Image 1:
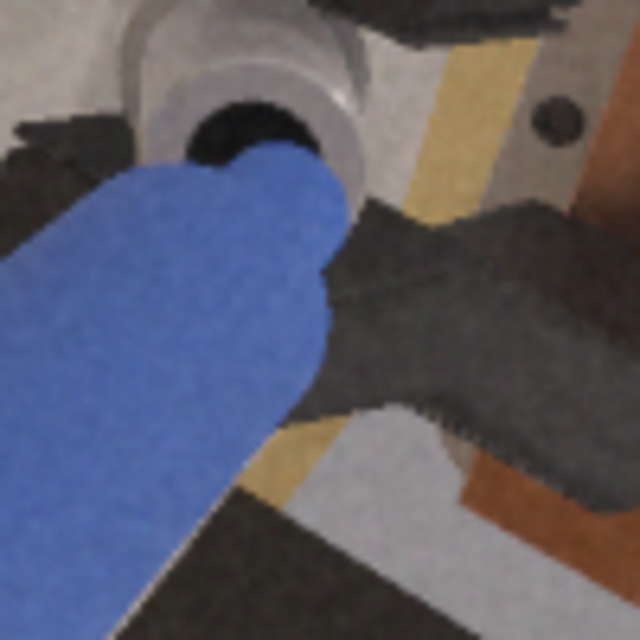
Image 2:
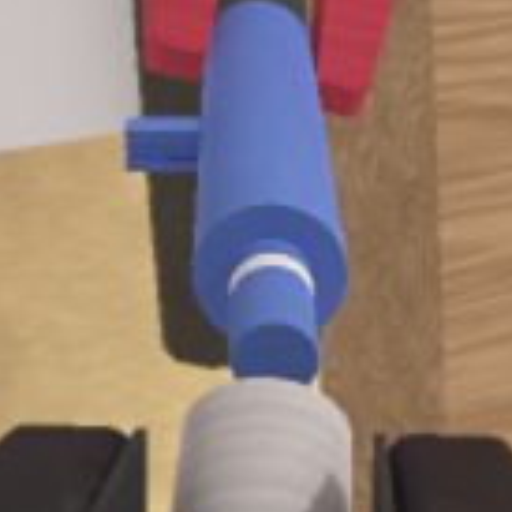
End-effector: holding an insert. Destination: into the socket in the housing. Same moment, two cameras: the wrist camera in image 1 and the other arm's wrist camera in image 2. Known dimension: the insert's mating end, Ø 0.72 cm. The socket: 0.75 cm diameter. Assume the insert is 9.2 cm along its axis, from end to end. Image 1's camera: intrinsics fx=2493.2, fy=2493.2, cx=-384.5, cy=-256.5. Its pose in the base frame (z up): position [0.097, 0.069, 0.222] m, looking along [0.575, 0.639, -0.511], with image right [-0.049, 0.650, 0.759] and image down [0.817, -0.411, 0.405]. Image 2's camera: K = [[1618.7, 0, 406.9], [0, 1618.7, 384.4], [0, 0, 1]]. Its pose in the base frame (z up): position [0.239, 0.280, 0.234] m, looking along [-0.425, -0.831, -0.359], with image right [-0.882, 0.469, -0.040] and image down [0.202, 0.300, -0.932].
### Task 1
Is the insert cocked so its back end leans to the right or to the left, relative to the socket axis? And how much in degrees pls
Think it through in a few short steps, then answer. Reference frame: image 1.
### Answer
Leading end at (284, 205)
30 mm back along its center line: (100, 384)
If it were straight, that would be at (319, 427)
The difference has a component of 211.8 px to the left
At about 23.4 px/mm, that's 211.8 / 23.4 = 9.1 mm
Its back end leans asin(9.1 / 30) = 18° that way, so its leading end points to the right
Answer: left, 18°
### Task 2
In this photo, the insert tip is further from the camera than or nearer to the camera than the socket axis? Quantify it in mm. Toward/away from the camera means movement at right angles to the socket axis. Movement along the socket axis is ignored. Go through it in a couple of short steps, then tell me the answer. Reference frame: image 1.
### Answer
Image 1: leading end at (284, 205), socket at (253, 166)
Image 2: leading end at (274, 362), socket at (266, 435)
Let g be the gap along the axis, d the offset away from image 1's camera, and s the offset to the right in image 1
s ≈ 1.4 mm
In image 1 it looks 2.2 mm out along the axis: 0.3 g + 0.95 d - 0.01 s = 2.2
In image 2 it looks 5.8 mm out along the axis: 0.72 g + 0.26 d + 0.64 s = 5.8
Solving: g = 6.7 mm, d = 0.2 mm
Answer: further, 0.2 mm
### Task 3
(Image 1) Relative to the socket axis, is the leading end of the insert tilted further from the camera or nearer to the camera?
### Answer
further
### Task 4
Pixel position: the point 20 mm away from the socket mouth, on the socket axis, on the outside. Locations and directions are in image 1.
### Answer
(269, 288)
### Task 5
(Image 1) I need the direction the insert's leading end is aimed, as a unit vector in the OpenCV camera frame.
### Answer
[0.50, -0.11, 0.86]
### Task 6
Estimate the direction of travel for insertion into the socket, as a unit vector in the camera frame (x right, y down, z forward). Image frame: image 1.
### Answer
[0.21, -0.14, 0.97]
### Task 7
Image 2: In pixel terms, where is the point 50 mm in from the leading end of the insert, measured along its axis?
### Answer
(263, 156)
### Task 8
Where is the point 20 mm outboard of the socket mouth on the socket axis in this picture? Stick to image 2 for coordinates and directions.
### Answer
(277, 266)
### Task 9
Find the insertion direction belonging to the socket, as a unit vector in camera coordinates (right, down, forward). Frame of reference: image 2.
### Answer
[0.01, 0.70, -0.72]
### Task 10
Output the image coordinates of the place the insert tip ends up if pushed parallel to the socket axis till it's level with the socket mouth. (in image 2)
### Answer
(270, 423)
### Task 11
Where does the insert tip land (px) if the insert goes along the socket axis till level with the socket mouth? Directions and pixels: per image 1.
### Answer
(278, 168)
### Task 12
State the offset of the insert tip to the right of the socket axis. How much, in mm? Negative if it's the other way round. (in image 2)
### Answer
0.3
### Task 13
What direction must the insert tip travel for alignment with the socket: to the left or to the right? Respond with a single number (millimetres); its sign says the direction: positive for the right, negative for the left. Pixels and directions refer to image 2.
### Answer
-0.3
